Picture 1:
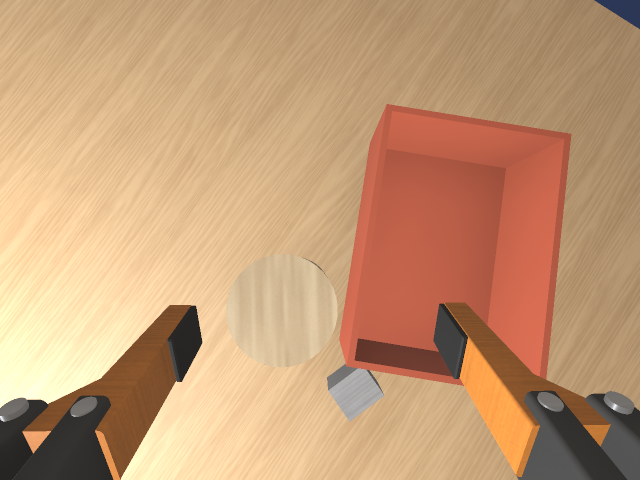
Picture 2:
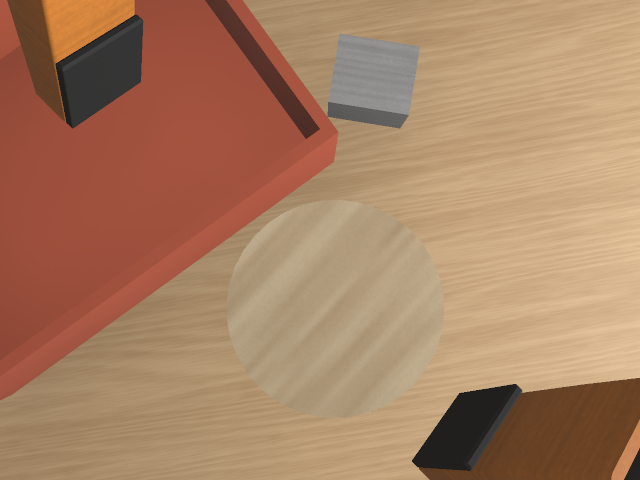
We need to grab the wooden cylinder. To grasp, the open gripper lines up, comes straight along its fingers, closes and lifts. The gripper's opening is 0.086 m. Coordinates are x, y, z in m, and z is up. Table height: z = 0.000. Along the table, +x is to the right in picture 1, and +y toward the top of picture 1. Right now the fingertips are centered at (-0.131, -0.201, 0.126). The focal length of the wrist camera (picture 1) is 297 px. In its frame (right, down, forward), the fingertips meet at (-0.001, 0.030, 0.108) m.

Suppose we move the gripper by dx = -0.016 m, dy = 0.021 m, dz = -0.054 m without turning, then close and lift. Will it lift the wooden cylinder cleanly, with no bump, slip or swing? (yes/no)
yes
